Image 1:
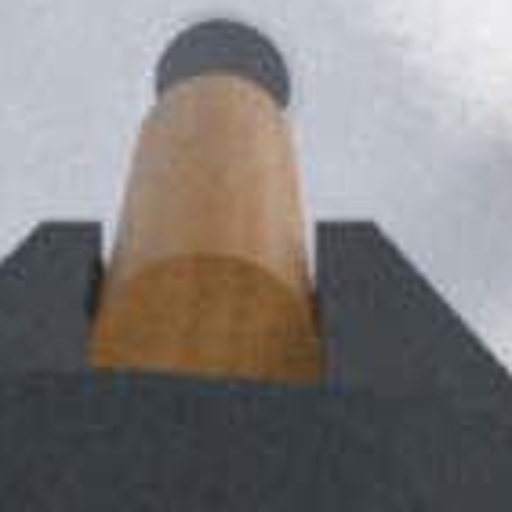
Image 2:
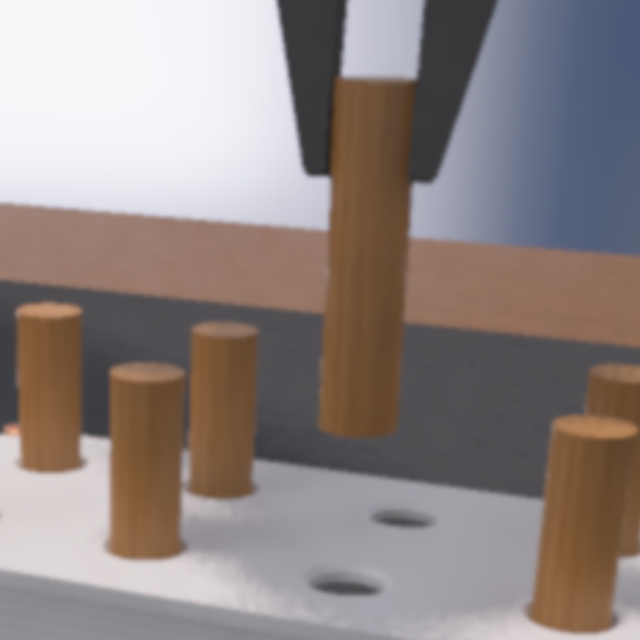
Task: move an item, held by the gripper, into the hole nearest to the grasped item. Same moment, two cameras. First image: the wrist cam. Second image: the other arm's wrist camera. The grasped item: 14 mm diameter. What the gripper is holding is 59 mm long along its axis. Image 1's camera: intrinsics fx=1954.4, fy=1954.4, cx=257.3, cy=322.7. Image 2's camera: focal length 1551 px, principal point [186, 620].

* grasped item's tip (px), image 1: [215, 153]
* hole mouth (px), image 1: [221, 90]
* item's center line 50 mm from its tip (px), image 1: [206, 321]
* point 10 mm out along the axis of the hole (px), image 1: [219, 109]
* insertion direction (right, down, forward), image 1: [0.00, -0.30, 0.95]
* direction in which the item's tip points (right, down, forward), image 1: [-0.01, -0.30, 0.95]
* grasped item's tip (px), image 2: [357, 427]
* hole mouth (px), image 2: [347, 579]
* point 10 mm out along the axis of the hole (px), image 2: [351, 528]
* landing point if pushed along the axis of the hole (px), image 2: [347, 579]
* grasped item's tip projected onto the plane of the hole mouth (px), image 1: [221, 90]

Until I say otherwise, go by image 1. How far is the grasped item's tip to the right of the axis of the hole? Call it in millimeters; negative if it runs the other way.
0.0
